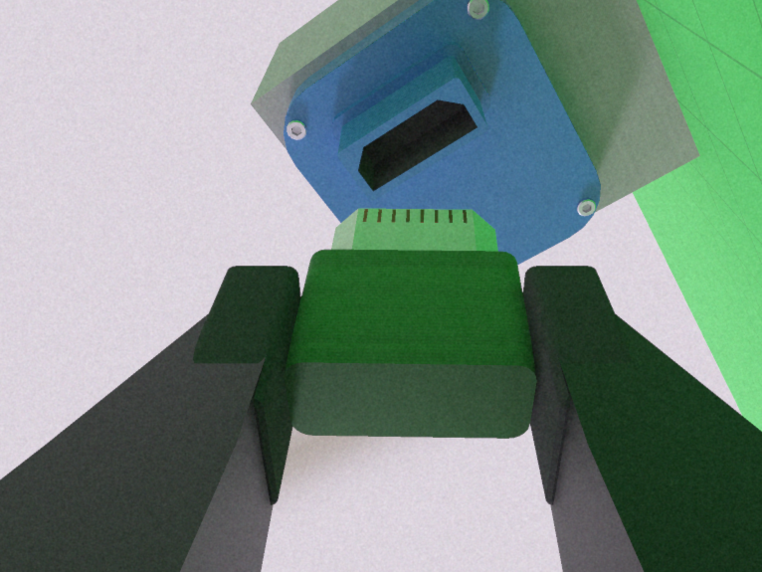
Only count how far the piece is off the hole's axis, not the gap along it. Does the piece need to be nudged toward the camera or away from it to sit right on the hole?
Away from it
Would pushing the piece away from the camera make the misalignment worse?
No
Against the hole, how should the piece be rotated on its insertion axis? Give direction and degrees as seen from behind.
Anticlockwise 33°
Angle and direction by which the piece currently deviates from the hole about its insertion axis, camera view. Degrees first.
33° clockwise
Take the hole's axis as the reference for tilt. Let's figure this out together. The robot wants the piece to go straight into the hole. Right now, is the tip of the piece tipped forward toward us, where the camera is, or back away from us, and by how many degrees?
Forward toward us, 2 degrees.
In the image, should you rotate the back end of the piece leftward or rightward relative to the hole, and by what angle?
Rightward, 3°
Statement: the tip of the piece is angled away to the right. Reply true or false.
true
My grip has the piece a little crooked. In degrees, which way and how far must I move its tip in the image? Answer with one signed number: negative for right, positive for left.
3°
